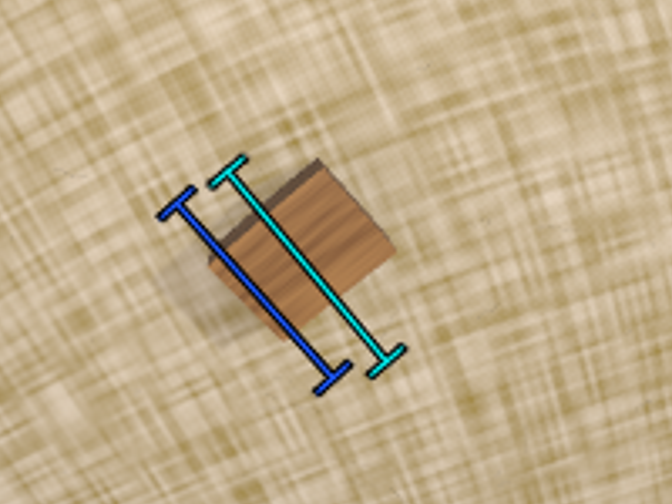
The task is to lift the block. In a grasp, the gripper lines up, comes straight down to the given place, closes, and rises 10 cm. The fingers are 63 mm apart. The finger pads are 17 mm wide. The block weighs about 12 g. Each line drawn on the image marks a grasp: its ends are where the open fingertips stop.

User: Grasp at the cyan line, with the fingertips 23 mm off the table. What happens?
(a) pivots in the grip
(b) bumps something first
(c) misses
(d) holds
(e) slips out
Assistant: c
